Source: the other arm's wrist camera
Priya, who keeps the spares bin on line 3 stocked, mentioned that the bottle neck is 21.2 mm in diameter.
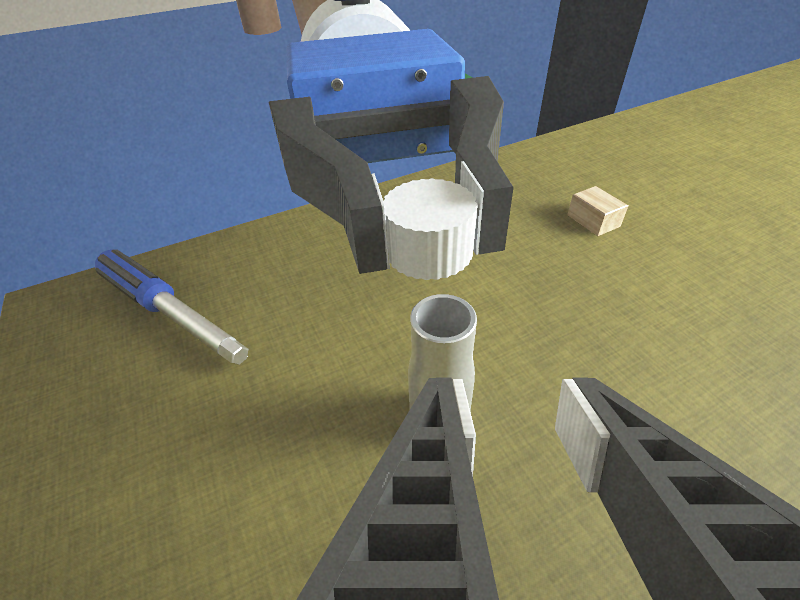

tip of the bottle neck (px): (443, 316)
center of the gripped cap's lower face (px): (429, 250)
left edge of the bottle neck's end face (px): (411, 315)
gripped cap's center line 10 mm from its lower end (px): (429, 223)
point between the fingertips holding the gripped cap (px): (433, 231)
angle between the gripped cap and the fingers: 92.2 degrees
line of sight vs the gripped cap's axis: 51.1 degrees
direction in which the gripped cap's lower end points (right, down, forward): [0.04, 0.70, 0.71]
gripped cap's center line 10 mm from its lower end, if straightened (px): (429, 223)
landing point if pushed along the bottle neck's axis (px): (428, 293)

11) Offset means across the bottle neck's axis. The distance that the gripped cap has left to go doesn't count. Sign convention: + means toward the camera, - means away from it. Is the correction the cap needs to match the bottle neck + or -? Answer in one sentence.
The correction is +.

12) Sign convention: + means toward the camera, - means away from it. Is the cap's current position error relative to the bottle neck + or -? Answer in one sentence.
The error is -.
